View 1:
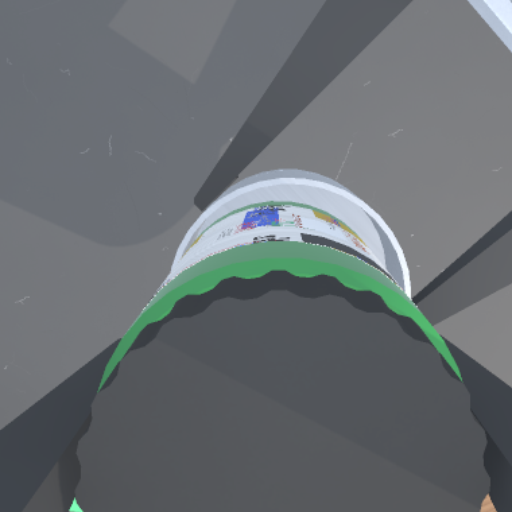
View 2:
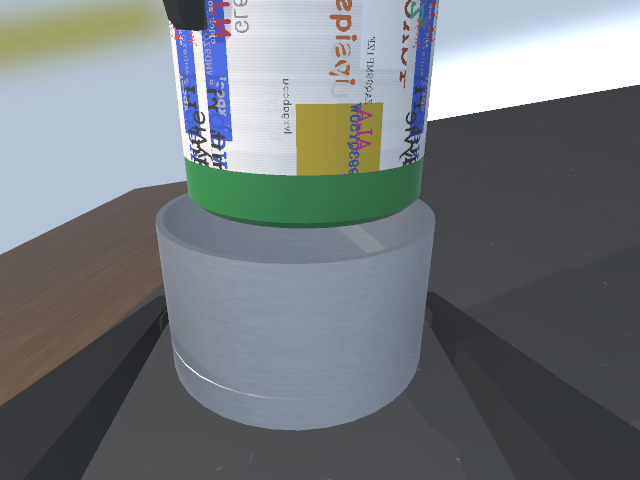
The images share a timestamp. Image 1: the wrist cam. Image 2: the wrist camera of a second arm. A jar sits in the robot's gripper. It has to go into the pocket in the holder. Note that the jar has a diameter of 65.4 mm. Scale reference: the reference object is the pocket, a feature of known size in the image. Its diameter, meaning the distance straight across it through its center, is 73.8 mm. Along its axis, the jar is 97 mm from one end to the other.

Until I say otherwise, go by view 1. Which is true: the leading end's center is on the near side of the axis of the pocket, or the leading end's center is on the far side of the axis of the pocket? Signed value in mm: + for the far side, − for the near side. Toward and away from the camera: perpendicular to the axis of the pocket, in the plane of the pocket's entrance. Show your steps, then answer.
View 1: leading end at [278, 304], pocket at [289, 299]
View 2: leading end at [305, 191], pocket at [297, 207]
Let g be the gap along the axis, d the offset away from view 1's camera, and s the offset to the right in view 1
s ≈ -3.6 mm
In view 1 it looks 1.2 mm out along the axis: 0.28 g + 0.96 d + 0.03 s = 1.2
In view 2 it looks 4.6 mm out along the axis: 0.95 g + 0.2 d - 0.22 s = 4.6
Solving: g = 4.0 mm, d = 0.2 mm
So: 0.2
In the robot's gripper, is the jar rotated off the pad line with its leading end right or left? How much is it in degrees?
0 degrees
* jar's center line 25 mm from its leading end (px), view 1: [279, 331]
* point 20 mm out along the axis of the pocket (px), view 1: [291, 319]
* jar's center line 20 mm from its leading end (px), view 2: [304, 121]
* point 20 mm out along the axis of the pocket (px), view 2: [297, 137]
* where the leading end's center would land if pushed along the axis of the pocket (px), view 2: [305, 204]
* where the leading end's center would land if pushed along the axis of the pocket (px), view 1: [278, 300]
